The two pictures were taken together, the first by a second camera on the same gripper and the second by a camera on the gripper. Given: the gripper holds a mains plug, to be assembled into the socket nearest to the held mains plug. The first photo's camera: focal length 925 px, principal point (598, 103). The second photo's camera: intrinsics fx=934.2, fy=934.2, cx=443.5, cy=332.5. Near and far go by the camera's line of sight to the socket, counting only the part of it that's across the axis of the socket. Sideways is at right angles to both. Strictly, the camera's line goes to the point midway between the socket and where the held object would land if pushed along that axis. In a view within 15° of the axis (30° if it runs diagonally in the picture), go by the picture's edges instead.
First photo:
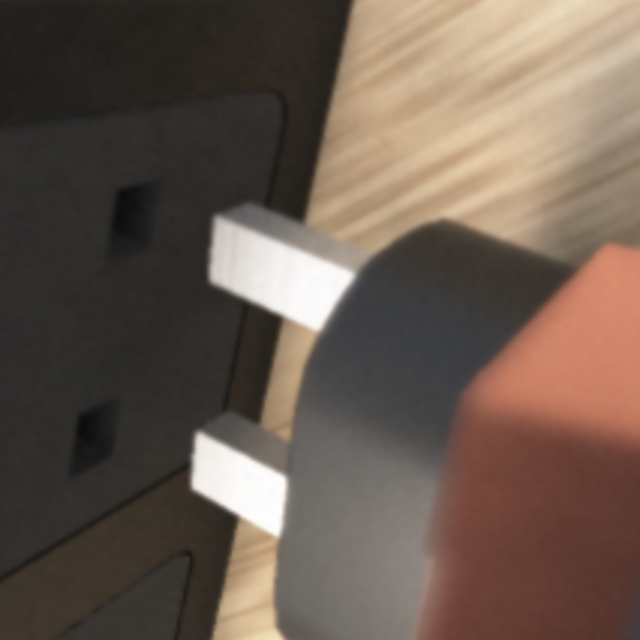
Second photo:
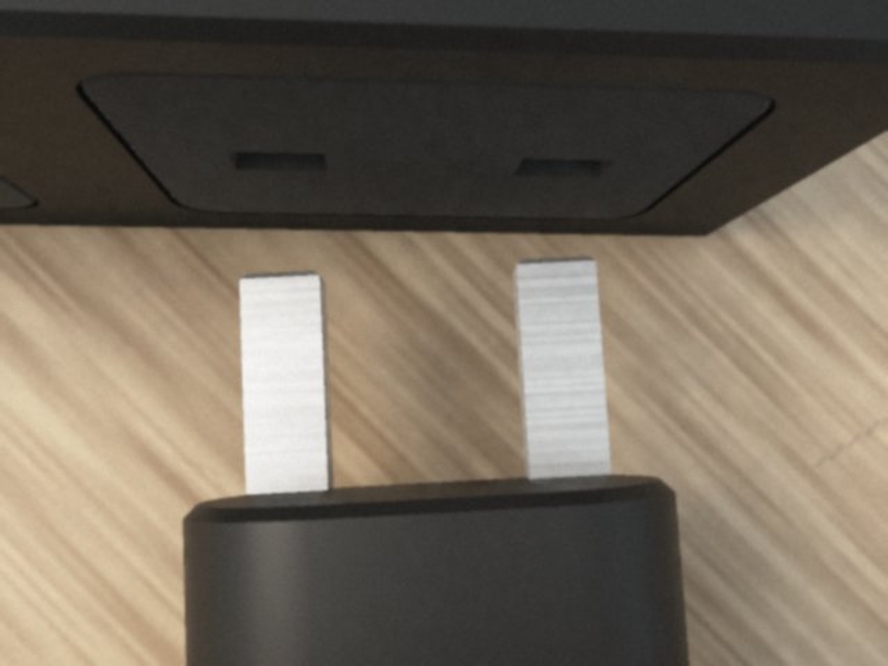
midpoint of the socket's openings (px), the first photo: (114, 331)
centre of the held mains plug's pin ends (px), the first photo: (216, 346)
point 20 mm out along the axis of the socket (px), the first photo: (289, 430)
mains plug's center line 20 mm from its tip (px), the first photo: (395, 433)
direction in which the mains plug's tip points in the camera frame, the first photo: [-0.90, -0.28, 0.33]
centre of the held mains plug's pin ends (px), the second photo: (418, 268)
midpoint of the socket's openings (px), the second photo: (422, 165)
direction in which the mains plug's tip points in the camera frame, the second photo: [-0.05, -0.99, 0.11]
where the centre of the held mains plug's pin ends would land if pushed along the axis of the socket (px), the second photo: (418, 181)
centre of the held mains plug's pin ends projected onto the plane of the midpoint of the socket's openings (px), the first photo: (158, 315)

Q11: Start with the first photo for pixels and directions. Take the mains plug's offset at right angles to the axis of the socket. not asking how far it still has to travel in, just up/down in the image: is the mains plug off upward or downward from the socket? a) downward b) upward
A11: b

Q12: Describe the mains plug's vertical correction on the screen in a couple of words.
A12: Move it down

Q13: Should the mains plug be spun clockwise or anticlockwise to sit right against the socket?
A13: clockwise

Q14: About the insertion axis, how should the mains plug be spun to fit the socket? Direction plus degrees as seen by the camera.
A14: CW 4°

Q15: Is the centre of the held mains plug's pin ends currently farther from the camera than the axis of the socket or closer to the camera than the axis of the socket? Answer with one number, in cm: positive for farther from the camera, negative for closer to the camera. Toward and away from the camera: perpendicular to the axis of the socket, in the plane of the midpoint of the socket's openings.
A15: 0.38

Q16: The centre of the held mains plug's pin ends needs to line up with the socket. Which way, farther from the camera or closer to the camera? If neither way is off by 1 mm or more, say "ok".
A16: closer

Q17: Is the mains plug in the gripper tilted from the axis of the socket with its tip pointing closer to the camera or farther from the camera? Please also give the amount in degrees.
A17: farther, 2°

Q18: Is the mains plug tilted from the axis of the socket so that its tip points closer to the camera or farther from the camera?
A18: farther

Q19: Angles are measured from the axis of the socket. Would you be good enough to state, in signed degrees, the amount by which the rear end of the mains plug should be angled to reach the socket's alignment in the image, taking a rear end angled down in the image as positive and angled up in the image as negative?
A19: +2°

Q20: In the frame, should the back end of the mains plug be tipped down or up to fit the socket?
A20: down
